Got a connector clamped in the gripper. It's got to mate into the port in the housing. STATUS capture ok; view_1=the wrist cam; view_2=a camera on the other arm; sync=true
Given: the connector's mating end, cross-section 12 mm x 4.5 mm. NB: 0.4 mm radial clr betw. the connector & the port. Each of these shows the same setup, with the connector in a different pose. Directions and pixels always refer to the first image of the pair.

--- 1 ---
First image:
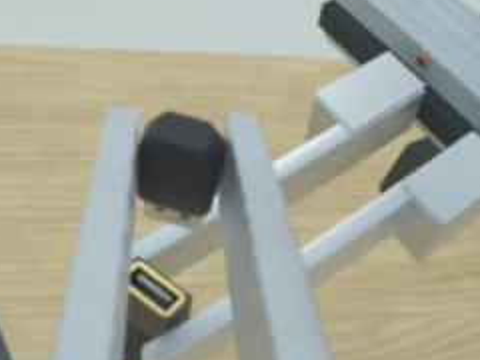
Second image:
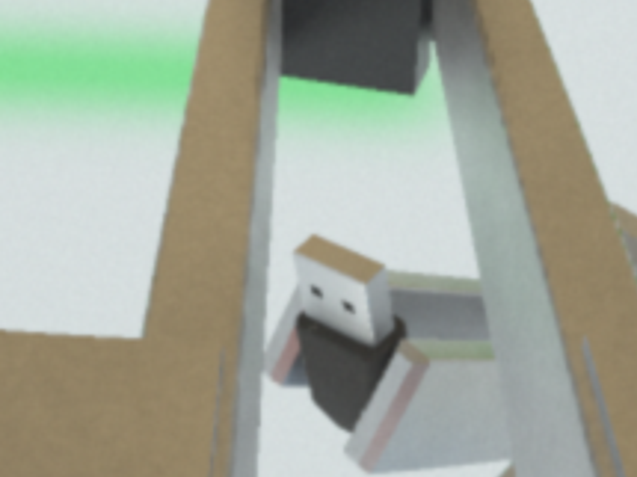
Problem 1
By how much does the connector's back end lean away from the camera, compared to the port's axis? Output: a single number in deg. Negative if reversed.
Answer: -12

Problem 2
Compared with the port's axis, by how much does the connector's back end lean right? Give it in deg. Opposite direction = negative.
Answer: 0

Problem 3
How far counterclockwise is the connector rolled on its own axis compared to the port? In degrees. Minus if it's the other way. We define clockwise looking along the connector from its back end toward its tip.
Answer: 23

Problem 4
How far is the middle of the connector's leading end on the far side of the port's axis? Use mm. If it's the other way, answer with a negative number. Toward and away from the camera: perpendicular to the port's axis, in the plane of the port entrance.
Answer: 4.2

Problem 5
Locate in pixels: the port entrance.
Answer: (152, 288)

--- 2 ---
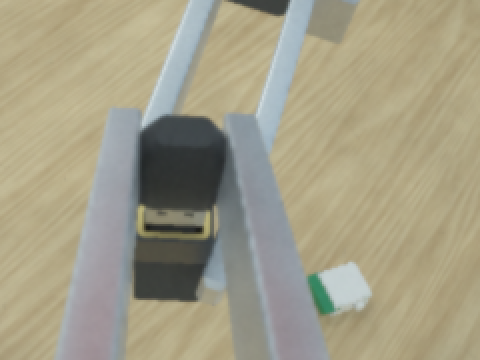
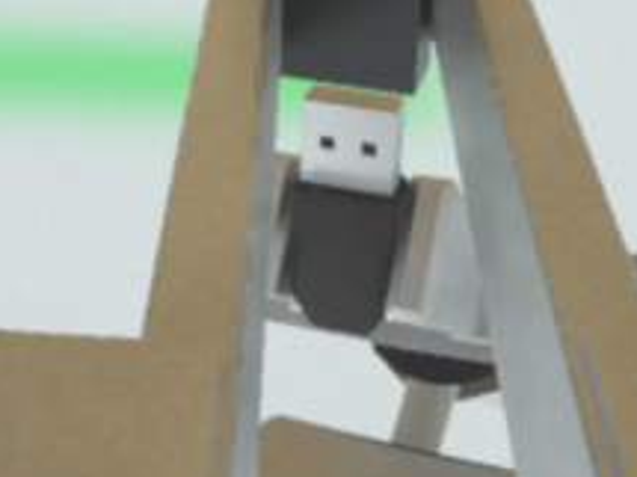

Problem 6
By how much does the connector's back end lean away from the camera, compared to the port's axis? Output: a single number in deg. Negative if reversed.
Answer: 0

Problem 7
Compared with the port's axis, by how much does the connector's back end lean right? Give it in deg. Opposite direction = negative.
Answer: 0

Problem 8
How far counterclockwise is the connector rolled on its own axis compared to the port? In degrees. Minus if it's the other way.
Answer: 0

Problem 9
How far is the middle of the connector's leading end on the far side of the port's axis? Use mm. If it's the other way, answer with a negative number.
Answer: 0.0

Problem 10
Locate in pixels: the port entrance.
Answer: (173, 221)
